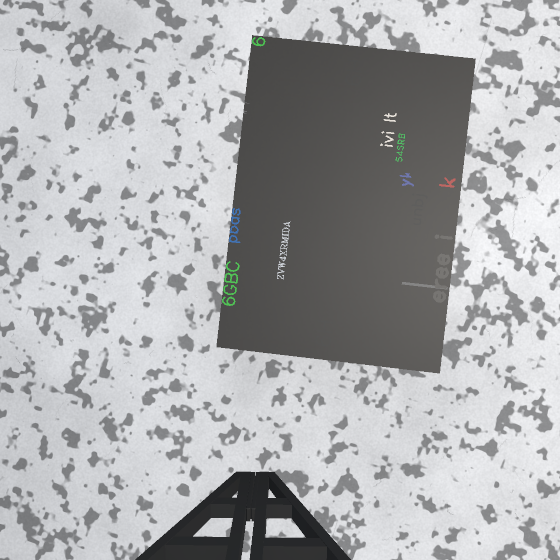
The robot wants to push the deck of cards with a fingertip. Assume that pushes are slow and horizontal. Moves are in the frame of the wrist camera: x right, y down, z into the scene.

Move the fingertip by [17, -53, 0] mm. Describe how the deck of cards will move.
It slides along with almost no turn.

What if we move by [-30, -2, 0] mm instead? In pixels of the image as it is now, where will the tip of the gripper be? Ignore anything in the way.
[157, 470]
